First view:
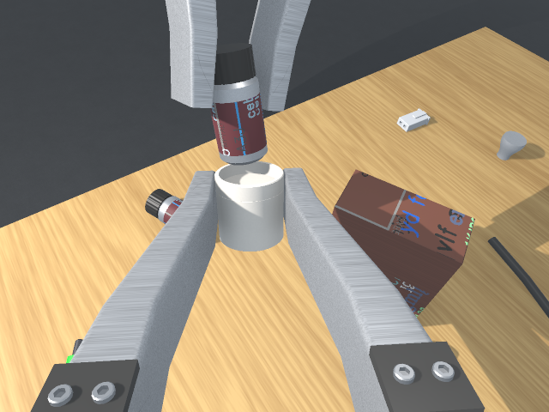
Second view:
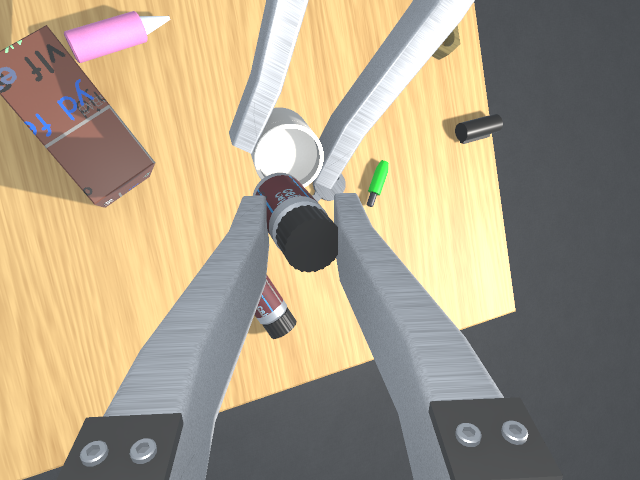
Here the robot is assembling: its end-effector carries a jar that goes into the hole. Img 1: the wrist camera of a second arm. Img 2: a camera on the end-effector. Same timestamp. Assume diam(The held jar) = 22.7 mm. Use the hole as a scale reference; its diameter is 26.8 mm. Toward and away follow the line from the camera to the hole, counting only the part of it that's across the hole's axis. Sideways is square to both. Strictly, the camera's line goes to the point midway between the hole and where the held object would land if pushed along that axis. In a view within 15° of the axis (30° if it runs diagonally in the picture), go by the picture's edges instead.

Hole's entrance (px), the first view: (249, 172)
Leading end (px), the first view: (244, 156)
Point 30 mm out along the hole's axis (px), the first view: (246, 103)
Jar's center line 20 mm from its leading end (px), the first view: (237, 115)
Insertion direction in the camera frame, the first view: [0.01, 0.89, 0.45]
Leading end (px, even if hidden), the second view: (276, 195)
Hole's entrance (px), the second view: (289, 159)
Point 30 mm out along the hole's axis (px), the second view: (302, 184)
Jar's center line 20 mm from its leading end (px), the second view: (290, 213)
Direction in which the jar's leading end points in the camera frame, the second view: [-0.35, -0.44, 0.83]
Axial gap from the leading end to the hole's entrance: 1 mm
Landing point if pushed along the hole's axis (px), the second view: (276, 194)
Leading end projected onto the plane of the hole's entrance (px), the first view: (244, 159)
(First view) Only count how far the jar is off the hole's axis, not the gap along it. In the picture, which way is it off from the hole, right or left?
left
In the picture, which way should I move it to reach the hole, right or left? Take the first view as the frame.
right
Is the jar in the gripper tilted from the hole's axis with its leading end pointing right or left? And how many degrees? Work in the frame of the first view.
Right, 7°
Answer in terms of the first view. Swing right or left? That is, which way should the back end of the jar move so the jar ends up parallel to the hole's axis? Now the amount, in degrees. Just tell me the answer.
Right, 7°
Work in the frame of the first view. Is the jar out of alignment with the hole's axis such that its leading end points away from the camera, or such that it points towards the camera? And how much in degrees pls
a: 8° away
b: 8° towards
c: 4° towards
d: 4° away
d
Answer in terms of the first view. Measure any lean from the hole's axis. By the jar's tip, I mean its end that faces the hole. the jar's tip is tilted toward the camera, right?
no
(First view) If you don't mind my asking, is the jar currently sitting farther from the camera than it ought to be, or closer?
farther
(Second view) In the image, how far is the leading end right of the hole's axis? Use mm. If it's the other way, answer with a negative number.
-11
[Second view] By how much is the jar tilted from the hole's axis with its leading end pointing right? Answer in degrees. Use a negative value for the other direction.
-7
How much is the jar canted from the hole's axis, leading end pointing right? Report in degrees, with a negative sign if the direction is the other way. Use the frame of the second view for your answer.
-7
